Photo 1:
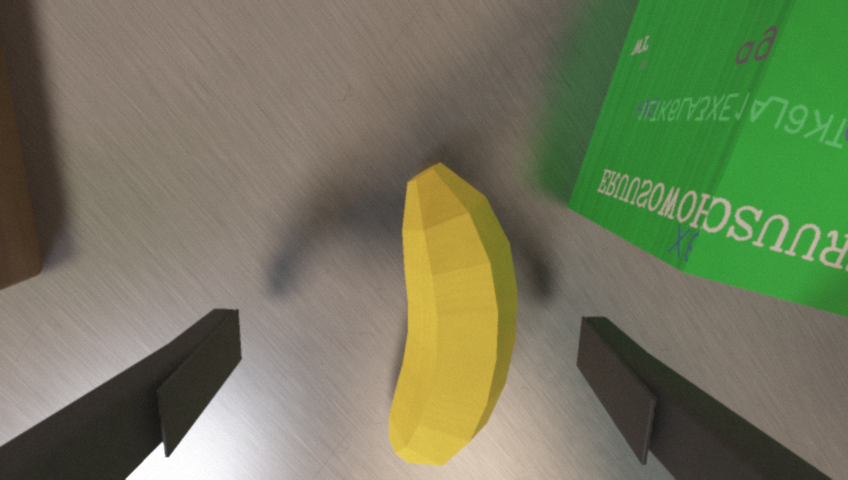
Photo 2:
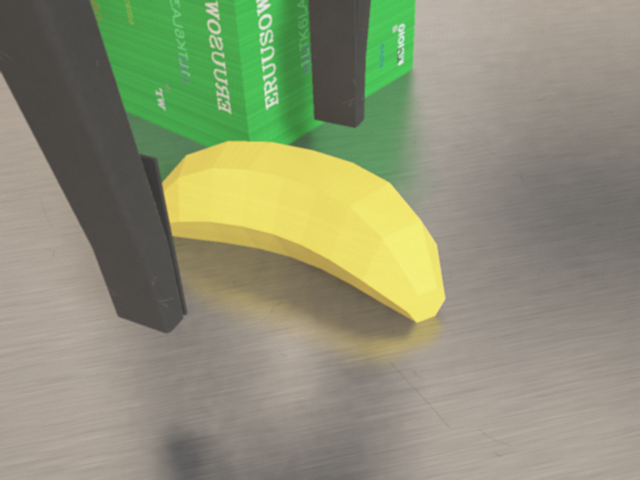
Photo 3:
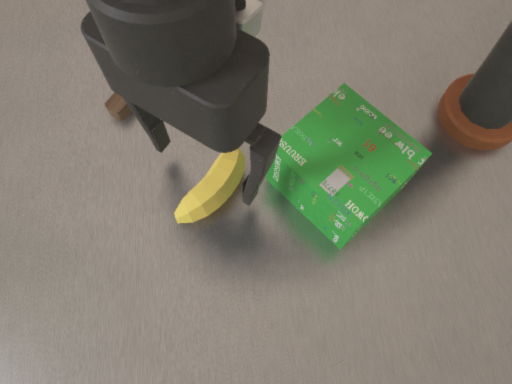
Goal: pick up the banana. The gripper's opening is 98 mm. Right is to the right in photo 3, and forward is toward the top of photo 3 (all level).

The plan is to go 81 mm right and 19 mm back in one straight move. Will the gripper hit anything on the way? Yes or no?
Yes
